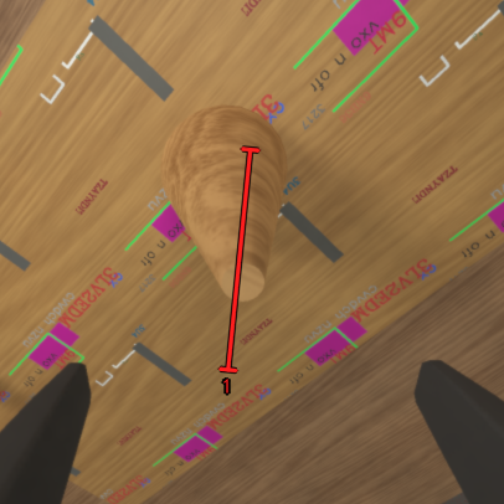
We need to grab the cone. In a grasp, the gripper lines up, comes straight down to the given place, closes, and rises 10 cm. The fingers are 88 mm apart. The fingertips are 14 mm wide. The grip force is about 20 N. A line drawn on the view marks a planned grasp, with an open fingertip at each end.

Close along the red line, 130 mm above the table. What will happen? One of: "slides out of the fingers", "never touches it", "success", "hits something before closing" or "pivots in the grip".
success
